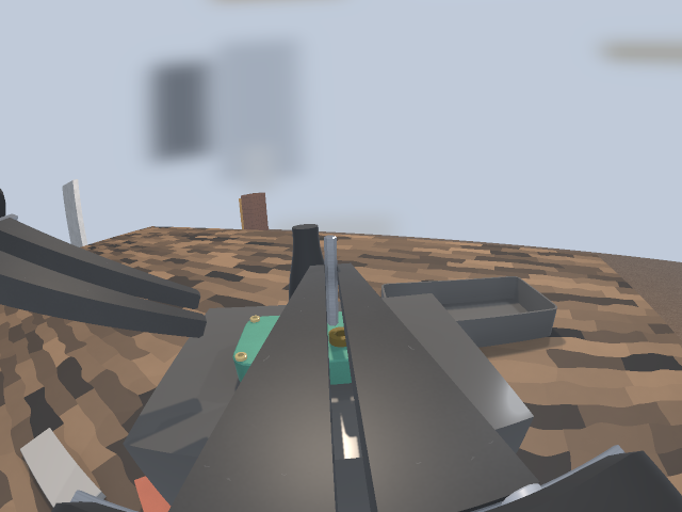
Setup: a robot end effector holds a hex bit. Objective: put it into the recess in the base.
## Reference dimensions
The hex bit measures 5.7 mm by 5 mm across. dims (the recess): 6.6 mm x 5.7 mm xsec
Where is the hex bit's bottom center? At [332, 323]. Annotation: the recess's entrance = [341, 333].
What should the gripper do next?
Tilt the hex bit's upper end 2 degrees away from the camera, pivoting on its bottom. Move the hex bit 3.8 mm right and 3.0 mm towards the camera. Then slide it straight in.
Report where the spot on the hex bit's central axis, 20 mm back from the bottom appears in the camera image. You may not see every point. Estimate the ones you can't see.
[331, 288]
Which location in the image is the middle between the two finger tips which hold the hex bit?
[330, 271]
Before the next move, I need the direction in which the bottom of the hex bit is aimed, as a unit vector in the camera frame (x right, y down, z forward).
[0.02, 0.95, 0.32]
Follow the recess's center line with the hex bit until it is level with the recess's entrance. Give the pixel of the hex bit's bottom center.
[333, 330]
